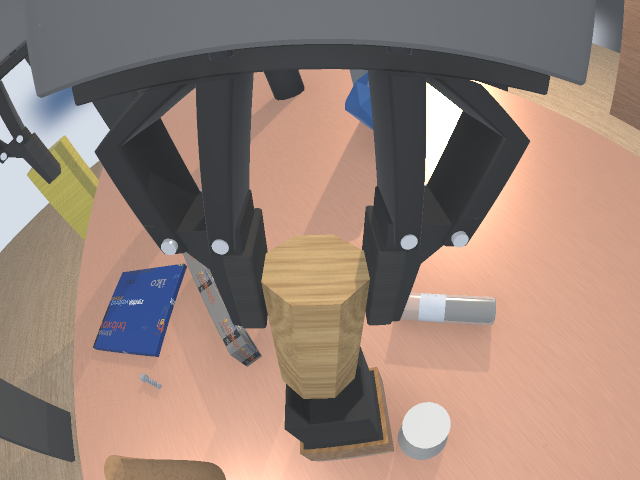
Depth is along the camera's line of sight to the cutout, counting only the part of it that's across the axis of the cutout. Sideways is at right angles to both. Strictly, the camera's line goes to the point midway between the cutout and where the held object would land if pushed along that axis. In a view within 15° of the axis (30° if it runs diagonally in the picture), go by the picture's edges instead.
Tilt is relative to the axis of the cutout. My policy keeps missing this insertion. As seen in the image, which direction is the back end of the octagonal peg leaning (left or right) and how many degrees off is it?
Right, 14 degrees
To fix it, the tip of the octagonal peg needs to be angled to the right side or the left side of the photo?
It needs to be angled to the right side.
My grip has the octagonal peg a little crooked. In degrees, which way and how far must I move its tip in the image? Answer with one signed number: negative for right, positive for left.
-14°
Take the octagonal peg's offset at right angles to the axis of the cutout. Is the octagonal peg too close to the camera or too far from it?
Too far
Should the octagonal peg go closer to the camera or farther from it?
Closer
